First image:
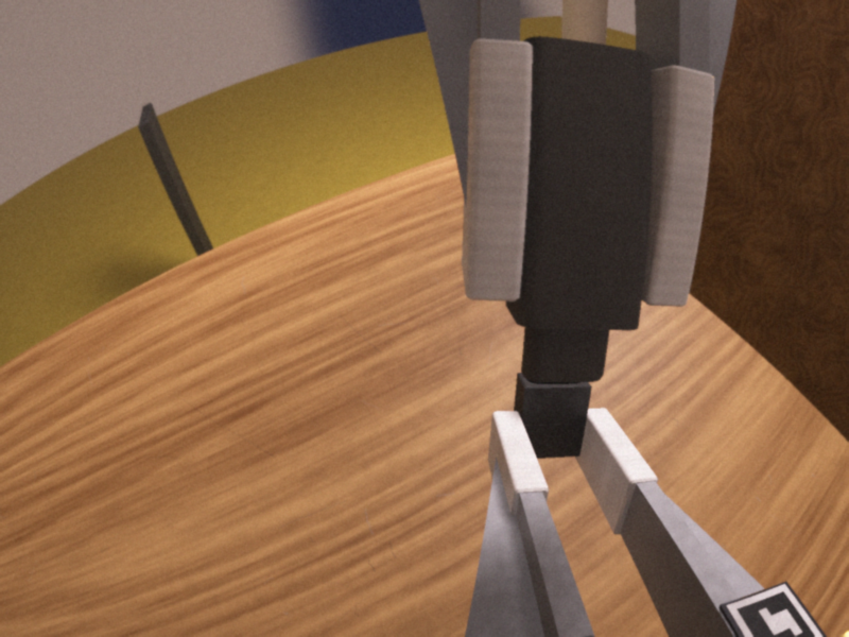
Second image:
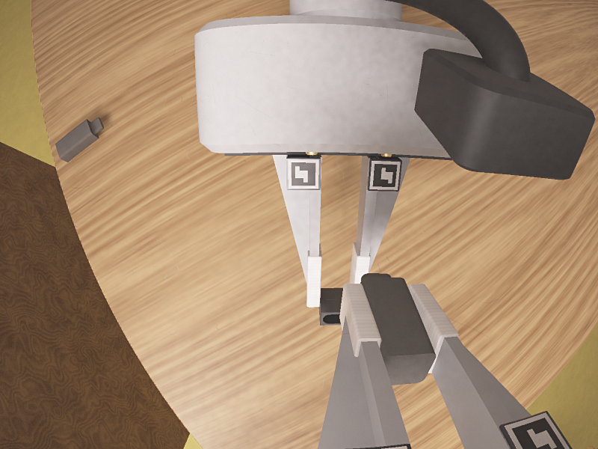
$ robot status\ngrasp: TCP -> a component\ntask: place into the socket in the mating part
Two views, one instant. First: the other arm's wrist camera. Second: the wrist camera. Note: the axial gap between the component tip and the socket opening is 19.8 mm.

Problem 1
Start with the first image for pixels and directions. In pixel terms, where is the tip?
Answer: (562, 375)
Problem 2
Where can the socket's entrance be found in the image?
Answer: (554, 378)
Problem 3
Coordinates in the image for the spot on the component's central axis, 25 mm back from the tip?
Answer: (575, 233)
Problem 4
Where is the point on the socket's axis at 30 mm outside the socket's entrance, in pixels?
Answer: (564, 276)
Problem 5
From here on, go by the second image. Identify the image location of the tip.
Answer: (375, 278)
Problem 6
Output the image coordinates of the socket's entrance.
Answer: (336, 319)
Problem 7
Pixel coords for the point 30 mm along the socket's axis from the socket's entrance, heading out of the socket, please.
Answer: (341, 357)
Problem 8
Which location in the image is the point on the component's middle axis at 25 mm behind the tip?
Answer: (387, 314)
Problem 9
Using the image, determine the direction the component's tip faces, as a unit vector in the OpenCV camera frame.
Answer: [0.01, -0.45, 0.89]
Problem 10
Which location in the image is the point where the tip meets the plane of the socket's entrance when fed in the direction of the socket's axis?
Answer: (368, 255)
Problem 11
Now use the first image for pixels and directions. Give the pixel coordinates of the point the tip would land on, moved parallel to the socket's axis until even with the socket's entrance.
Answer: (548, 469)
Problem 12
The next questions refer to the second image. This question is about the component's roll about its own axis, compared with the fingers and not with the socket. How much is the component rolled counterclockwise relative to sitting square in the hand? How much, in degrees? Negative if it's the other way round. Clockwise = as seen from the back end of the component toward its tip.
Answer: 0
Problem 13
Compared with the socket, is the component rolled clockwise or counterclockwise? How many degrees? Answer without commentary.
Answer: 2° clockwise
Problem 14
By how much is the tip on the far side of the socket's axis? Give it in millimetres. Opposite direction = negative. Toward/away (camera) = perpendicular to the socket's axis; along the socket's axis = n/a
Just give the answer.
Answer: -40.8
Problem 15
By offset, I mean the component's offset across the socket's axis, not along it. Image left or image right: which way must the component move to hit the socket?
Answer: Image left
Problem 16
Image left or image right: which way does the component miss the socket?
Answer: Image right
